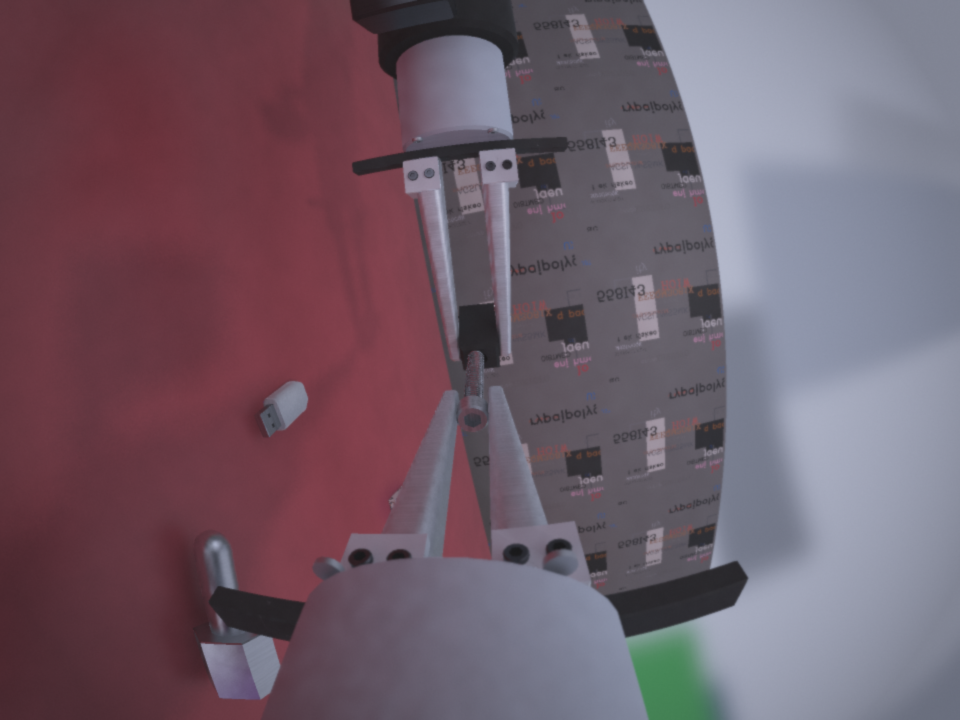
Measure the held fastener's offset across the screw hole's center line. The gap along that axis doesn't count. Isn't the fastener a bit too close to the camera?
Yes

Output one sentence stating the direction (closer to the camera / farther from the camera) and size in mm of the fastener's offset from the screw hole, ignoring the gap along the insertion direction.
The fastener is 3.9 mm closer to the camera.

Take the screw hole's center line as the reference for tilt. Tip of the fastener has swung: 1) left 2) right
2

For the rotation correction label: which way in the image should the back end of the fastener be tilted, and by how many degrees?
Right, 2.4°

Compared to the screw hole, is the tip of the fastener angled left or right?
Right.

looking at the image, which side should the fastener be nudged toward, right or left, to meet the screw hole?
right

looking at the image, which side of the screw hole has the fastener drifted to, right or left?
left

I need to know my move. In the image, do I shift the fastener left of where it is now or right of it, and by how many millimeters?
Right of it, 1.3 mm

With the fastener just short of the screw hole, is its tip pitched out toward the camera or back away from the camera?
Back away from the camera

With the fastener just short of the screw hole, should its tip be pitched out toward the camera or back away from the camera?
Out toward the camera

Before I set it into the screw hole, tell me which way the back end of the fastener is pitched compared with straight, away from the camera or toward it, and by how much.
Toward the camera by 18.1°
